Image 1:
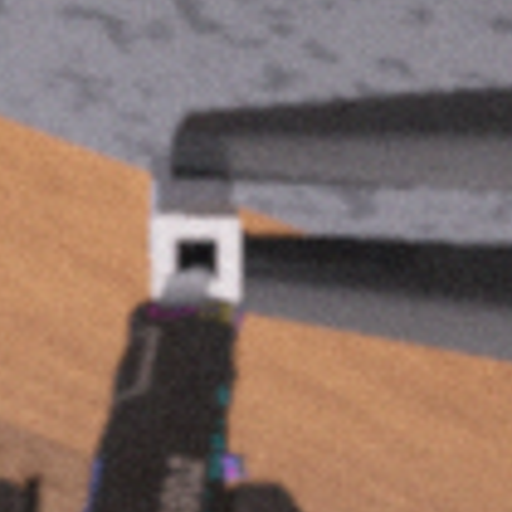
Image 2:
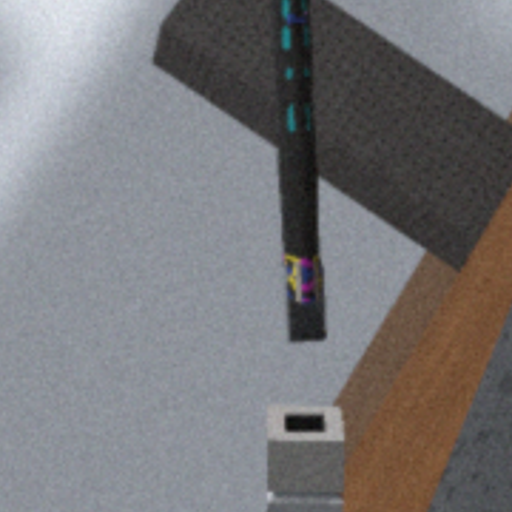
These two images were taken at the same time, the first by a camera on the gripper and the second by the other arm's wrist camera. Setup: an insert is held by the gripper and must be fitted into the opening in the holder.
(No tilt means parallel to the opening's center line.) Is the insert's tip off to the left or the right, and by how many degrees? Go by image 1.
The right, 6.1°
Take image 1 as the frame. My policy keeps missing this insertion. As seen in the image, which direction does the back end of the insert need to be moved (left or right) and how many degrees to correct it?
Right, 6.1 degrees
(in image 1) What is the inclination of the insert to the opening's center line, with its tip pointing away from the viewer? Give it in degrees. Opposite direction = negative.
-2.4
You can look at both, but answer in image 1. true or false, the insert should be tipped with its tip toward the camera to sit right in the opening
false
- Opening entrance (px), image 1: (196, 259)
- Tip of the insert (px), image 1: (189, 292)
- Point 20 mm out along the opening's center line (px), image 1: (206, 332)
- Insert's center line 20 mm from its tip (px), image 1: (173, 386)
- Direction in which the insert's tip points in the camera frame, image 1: [0.18, -0.20, 0.96]
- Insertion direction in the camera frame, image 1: [0.08, -0.15, 0.99]
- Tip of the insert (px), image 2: (305, 336)
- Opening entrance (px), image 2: (304, 422)
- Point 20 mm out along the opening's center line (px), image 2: (306, 247)
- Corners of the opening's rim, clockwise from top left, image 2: (283, 413), (324, 413), (326, 432), (284, 432)
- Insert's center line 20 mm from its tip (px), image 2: (296, 152)
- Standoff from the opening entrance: 10 mm
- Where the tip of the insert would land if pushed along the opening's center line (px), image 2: (304, 418)
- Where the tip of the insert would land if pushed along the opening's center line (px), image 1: (186, 259)
